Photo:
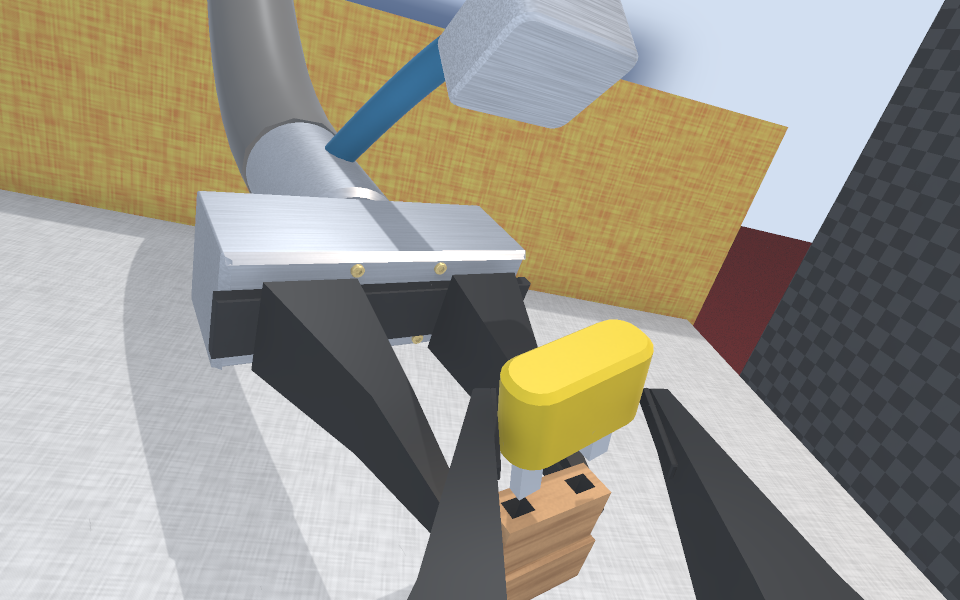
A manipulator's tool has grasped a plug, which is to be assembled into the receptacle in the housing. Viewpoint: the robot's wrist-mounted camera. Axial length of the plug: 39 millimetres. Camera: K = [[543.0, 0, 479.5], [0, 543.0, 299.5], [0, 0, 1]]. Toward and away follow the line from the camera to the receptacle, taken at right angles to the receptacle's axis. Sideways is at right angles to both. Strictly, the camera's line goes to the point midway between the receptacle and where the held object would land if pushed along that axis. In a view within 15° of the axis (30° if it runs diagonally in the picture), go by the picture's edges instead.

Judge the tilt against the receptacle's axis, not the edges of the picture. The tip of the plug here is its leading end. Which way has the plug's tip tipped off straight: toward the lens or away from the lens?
Away from the lens, by 13.8°.
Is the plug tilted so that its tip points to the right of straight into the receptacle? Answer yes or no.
yes
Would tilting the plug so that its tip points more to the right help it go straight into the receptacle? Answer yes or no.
no
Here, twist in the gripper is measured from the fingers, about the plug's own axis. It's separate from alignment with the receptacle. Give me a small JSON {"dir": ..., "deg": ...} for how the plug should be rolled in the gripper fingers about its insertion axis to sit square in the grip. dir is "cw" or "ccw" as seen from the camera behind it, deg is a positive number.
{"dir": "cw", "deg": 30.6}
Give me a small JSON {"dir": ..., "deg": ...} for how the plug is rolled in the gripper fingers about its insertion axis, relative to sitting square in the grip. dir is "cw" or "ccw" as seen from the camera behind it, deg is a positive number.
{"dir": "ccw", "deg": 30.6}
